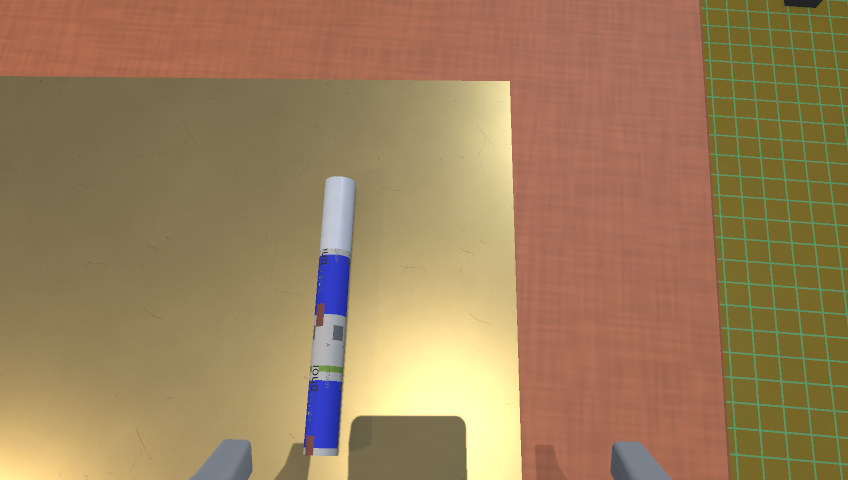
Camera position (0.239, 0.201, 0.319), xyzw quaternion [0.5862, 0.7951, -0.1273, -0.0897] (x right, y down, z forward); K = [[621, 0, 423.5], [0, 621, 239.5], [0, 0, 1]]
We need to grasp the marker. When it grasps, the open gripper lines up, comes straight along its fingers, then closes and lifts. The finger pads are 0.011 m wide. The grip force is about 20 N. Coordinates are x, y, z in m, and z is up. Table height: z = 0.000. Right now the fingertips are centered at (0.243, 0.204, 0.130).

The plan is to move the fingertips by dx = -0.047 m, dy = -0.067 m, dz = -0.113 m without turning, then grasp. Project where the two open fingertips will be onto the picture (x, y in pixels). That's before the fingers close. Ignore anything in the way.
(224, 311) and (433, 312)

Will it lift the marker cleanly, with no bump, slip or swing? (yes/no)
no

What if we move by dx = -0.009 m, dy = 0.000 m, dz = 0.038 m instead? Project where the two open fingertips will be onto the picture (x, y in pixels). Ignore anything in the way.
(222, 421) and (666, 423)

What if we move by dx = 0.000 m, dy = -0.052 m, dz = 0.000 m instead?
(88, 401) and (437, 403)

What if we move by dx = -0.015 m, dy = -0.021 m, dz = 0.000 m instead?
(205, 385) and (552, 387)

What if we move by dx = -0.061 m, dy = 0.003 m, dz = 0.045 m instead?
(307, 213) and (725, 215)

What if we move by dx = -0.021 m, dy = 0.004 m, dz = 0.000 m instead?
(292, 390) and (640, 392)

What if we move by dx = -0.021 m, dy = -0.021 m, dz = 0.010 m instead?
(203, 360) and (564, 362)
